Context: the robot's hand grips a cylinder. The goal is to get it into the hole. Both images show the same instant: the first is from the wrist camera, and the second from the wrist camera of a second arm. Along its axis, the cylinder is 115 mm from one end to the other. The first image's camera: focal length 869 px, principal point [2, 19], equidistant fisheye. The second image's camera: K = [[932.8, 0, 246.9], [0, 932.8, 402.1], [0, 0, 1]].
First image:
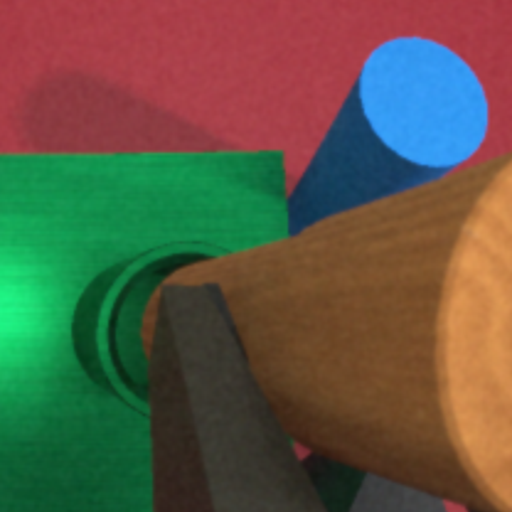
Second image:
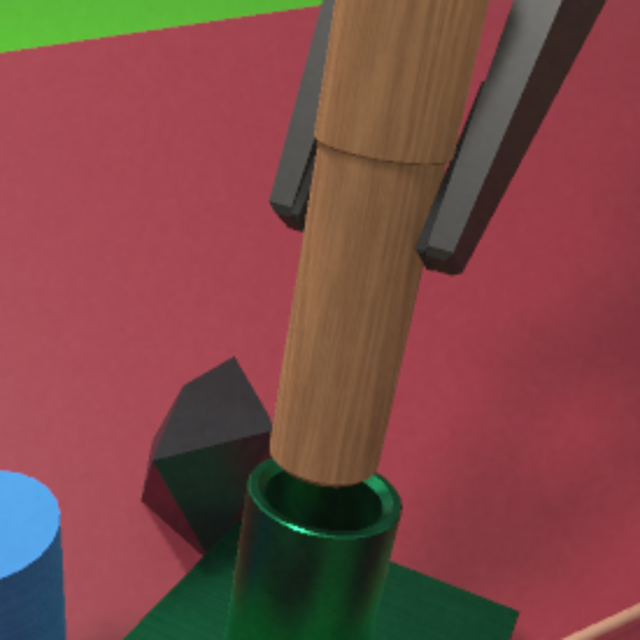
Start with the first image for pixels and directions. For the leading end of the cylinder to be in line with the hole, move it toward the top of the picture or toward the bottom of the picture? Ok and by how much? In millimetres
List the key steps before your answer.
Tip at [207, 329], hole at [188, 333]
Gap along the axis ≈ 7.9 mm
Pushed straight in, it lands at [197, 329]
Its miss has a component of 3.5 px toward the top of the picture
Scale that way ≈ 4.98 px/mm
Offset = 3.5 / 4.98 = 0.7 mm
=> Down, 0.7 mm

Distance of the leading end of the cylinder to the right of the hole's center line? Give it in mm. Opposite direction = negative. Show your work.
Tip at [207, 329], hole at [188, 333]
Gap along the axis ≈ 7.9 mm
Pushed straight in, it lands at [197, 329]
Its miss has a component of 9.0 px to the right
Scale that way ≈ 4.93 px/mm
Offset = 9.0 / 4.93 = 1.8 mm
=> 1.8
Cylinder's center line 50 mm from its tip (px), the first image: [296, 333]
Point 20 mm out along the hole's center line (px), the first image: [213, 335]
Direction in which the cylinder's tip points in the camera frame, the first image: [-0.01, 0.33, 0.94]
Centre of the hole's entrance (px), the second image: [325, 490]
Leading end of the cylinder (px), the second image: [322, 461]
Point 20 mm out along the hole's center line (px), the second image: [339, 417]
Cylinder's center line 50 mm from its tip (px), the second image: [361, 258]
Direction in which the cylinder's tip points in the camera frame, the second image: [-0.13, 0.88, 0.46]
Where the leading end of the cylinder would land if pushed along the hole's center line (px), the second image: [317, 489]
